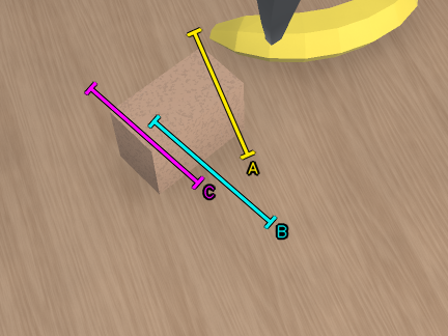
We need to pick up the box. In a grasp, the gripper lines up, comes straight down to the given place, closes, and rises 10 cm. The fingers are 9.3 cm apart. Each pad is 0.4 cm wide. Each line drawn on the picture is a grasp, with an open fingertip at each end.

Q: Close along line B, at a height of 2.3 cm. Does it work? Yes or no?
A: No
